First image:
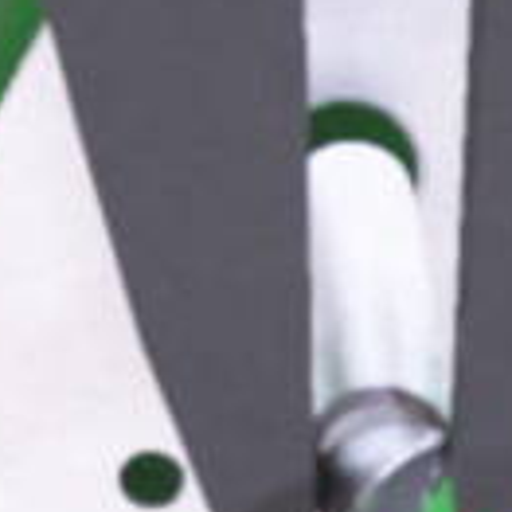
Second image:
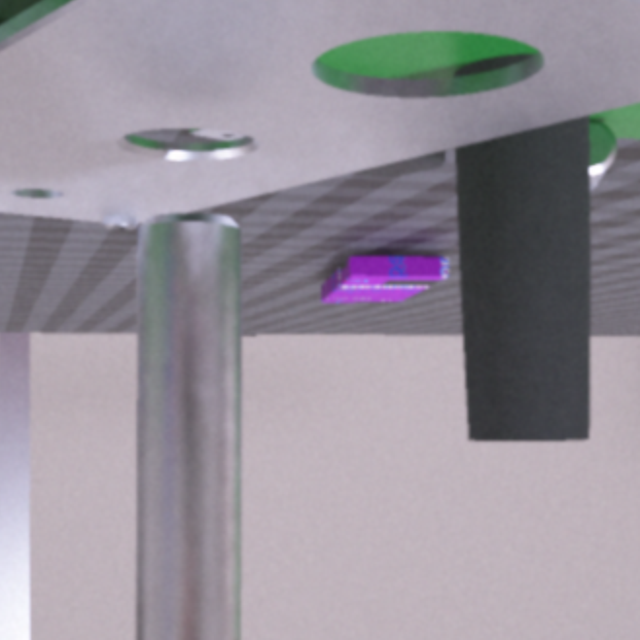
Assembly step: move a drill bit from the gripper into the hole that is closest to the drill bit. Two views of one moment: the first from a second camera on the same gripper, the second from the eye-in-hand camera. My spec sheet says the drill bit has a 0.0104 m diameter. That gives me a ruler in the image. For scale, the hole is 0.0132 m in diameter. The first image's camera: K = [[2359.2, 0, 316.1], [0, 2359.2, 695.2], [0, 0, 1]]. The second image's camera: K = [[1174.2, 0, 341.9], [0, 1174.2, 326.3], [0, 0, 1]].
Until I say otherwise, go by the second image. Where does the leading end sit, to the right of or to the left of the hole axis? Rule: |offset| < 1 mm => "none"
none

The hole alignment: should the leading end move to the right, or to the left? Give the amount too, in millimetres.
0.1 mm left

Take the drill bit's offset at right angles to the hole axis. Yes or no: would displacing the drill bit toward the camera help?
No

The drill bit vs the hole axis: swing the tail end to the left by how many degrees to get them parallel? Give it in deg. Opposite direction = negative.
0
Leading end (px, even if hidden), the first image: [349, 198]
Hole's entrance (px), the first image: [344, 177]
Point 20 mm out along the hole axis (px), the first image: [356, 273]
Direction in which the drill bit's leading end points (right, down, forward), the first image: [-0.03, -0.57, 0.82]
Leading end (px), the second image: [190, 219]
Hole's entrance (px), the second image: [189, 144]
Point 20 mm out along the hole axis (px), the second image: [189, 340]
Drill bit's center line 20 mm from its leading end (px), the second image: [189, 419]
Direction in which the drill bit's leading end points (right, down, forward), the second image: [0.00, -1.00, 0.07]
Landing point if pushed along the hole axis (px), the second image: [190, 141]
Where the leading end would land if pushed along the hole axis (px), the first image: [344, 163]

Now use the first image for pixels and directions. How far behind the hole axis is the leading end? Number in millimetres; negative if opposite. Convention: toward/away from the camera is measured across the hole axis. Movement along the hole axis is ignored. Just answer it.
-1.3
